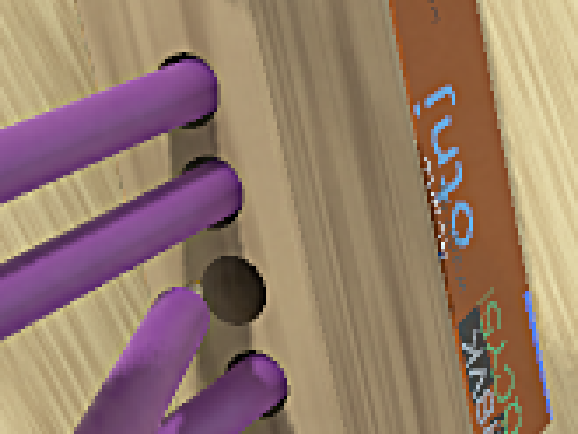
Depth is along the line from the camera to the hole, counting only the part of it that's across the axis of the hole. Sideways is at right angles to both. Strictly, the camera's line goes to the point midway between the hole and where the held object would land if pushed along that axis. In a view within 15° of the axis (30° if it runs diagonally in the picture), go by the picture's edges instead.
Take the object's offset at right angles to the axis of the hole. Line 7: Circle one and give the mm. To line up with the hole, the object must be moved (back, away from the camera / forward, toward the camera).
Forward, toward the camera, 1.1 mm
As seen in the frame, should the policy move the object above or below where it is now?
Below
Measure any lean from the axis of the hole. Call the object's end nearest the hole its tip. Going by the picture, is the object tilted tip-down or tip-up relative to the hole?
tip-up
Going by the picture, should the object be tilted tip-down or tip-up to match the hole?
tip-down
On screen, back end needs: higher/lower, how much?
Higher, 10°
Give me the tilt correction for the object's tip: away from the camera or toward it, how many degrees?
Toward the camera, 16°
